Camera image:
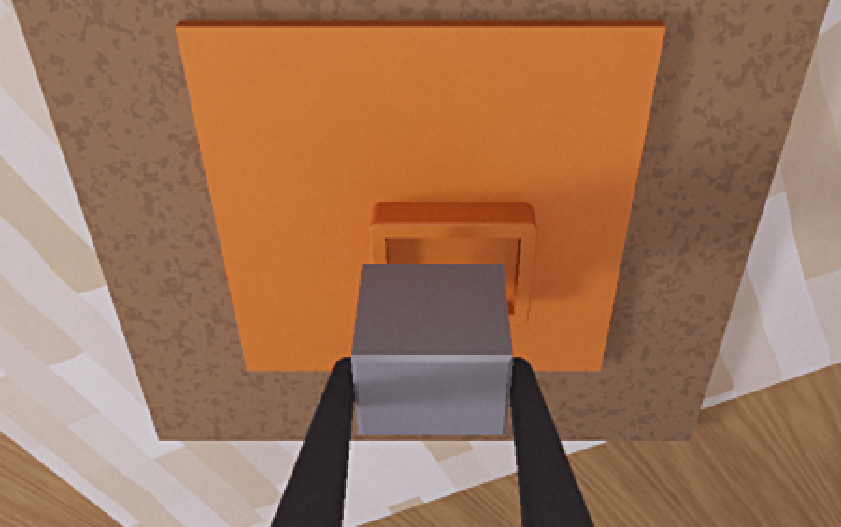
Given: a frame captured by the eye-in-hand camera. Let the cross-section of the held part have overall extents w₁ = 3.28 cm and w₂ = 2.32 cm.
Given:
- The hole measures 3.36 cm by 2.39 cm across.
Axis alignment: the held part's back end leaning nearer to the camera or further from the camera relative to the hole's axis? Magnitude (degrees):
0.0°
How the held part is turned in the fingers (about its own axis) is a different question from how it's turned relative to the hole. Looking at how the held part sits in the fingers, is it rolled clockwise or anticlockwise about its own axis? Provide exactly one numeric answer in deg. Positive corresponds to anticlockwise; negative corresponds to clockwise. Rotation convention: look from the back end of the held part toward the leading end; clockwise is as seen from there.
0.0
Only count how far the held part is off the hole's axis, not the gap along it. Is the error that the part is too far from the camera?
No
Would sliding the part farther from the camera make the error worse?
No
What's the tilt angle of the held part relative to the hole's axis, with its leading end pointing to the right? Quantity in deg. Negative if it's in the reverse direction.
0.1
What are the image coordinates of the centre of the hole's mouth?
(452, 278)
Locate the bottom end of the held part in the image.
(432, 300)
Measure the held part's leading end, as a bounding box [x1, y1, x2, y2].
[366, 264, 498, 334]
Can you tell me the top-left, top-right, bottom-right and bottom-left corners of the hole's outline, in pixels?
(385, 238), (521, 238), (514, 315), (388, 315)
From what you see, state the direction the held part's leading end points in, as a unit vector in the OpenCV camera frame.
[0.00, -0.67, 0.74]
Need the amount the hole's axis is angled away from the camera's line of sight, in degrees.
35.1
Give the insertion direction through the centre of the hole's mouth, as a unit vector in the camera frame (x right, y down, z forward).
[0.00, -0.67, 0.74]
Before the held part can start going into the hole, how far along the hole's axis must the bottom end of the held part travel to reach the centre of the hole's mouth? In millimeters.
12 mm
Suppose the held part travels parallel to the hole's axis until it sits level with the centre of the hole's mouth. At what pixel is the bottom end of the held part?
(432, 271)
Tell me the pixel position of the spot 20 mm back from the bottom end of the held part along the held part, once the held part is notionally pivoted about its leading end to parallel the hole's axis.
(432, 354)
